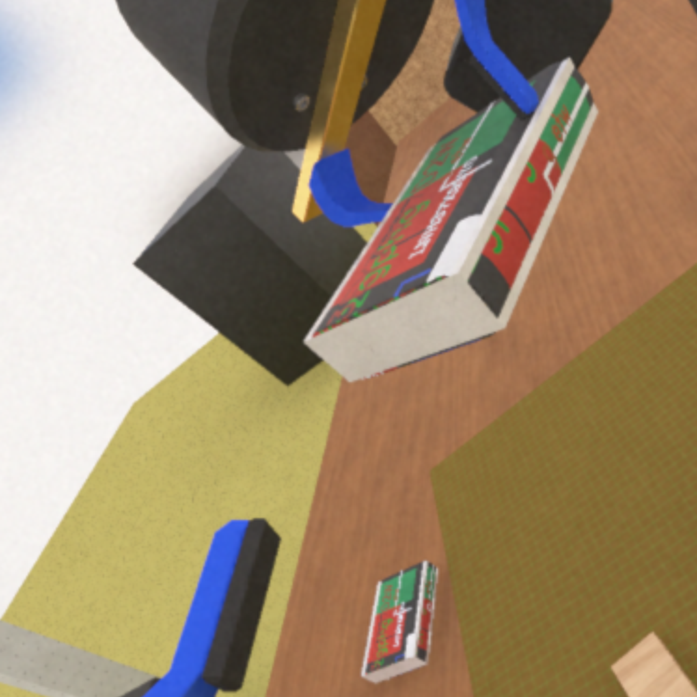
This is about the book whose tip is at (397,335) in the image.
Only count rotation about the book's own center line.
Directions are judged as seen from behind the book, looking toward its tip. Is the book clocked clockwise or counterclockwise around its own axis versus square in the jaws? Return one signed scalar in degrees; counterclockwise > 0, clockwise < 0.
+25
